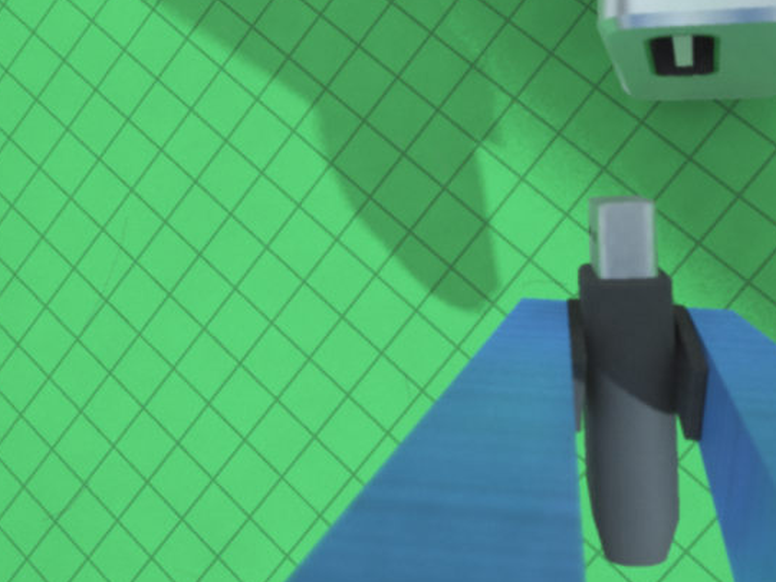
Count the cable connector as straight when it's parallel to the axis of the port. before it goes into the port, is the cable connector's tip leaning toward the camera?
yes
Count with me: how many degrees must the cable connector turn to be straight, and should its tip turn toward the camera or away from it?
8.3 degrees, away from the camera.
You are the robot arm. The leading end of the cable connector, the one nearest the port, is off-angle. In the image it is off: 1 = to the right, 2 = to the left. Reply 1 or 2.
2
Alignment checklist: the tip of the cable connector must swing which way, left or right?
right
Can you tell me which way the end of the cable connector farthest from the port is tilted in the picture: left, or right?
Right
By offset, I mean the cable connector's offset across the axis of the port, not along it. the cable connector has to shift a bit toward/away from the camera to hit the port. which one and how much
away, 3.2 mm
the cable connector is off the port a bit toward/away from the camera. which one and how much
toward, 3.2 mm
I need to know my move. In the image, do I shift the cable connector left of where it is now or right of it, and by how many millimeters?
Right of it, 7.8 mm
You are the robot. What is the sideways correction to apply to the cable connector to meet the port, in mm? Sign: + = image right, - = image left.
+7.8 mm
